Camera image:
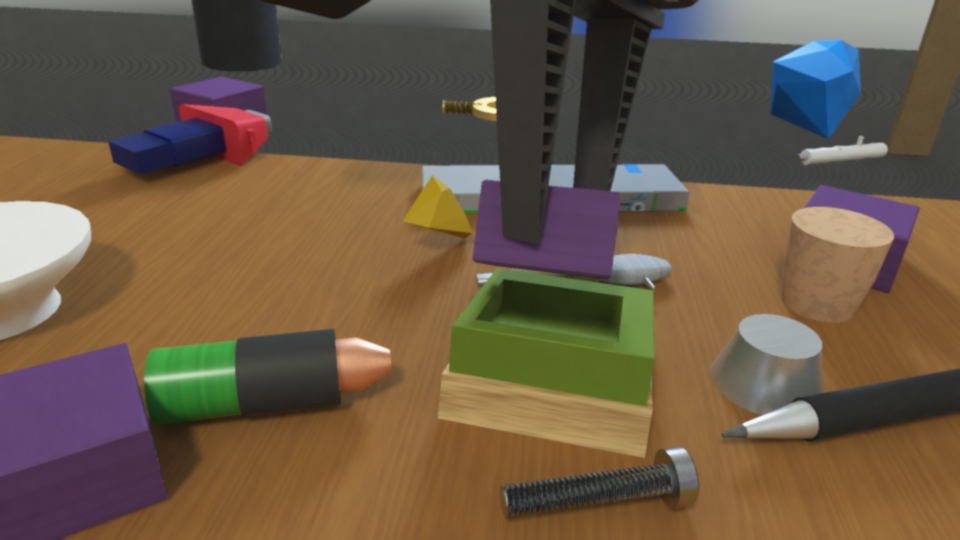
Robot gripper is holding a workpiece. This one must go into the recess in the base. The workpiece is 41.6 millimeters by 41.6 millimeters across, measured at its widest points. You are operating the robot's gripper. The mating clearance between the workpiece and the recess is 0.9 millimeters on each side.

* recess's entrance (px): [554, 307]
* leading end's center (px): [546, 271]
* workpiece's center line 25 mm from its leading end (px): [555, 196]
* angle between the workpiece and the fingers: 12 degrees
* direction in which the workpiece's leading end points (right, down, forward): [-0.12, 0.99, 0.00]
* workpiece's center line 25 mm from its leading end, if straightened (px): [554, 196]
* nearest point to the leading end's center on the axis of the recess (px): [558, 274]
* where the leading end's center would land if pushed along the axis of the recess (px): [543, 303]
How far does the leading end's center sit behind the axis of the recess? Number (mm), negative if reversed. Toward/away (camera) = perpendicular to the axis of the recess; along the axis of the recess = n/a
+2
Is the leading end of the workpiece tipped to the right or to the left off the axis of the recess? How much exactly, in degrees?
0 degrees
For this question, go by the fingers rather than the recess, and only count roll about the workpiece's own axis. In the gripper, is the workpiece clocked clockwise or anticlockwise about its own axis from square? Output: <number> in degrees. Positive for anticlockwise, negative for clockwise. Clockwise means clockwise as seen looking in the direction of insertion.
+19
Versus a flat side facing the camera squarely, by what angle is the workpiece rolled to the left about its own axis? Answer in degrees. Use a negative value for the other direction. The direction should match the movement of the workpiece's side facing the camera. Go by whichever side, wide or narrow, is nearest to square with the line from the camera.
+6
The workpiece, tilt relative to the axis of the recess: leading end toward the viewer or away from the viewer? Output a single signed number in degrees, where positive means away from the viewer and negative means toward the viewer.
-18
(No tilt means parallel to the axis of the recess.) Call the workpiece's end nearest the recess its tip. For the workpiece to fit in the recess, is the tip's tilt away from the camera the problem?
No
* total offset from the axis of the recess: 4 mm
